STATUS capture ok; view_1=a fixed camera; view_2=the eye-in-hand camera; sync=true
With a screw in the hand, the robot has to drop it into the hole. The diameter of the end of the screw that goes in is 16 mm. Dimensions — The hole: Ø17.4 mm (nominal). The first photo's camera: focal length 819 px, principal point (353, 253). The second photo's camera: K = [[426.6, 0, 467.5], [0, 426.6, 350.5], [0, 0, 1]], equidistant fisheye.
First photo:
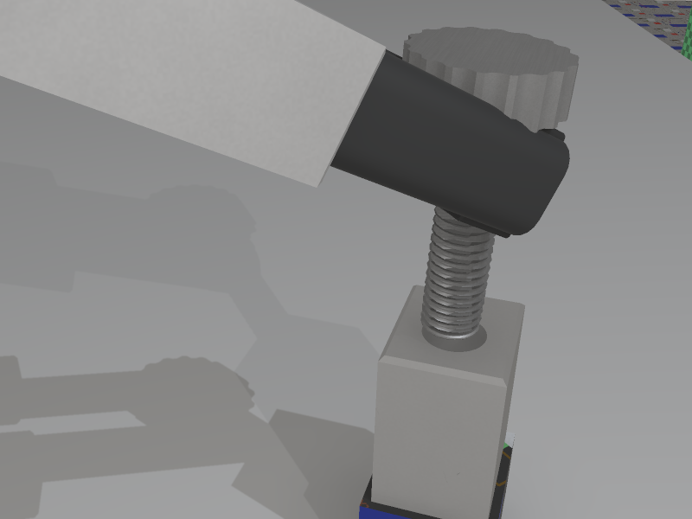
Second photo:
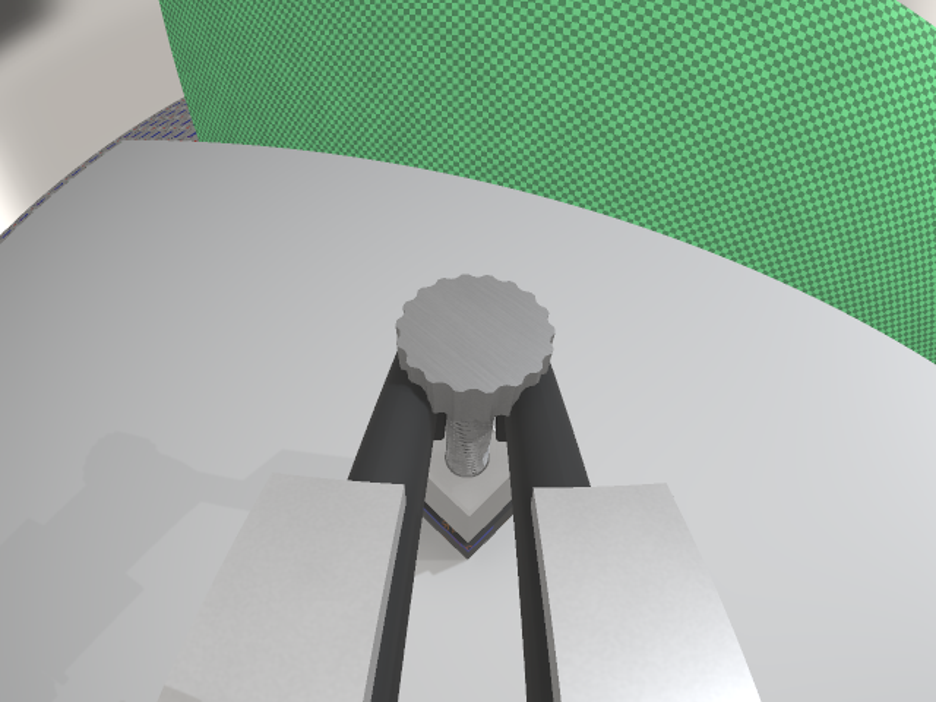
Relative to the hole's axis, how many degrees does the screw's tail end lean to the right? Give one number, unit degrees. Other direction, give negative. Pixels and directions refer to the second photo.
+1.3

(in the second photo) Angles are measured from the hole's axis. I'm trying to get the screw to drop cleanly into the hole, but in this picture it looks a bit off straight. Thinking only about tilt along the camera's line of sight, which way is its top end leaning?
Away from the camera

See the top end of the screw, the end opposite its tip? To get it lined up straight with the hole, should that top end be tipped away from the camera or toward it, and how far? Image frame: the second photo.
Toward the camera, 2.0 degrees.

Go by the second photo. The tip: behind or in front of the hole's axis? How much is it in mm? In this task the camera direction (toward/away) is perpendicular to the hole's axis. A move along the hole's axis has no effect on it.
in front, 1.7 mm
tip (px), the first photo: (449, 324)
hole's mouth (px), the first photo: (454, 332)
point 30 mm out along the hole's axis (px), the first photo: (464, 233)
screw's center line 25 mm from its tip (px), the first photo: (462, 240)
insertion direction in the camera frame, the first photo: [-0.02, 0.87, 0.49]
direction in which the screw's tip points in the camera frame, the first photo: [-0.07, 0.87, 0.49]
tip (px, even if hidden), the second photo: (467, 457)
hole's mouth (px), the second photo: (467, 457)
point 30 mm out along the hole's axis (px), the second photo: (467, 421)
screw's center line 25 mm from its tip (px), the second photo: (469, 425)
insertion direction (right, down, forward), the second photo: [-0.01, 0.61, 0.80]
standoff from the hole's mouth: 3.3 mm
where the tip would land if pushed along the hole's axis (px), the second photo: (466, 461)
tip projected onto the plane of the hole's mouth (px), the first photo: (448, 334)
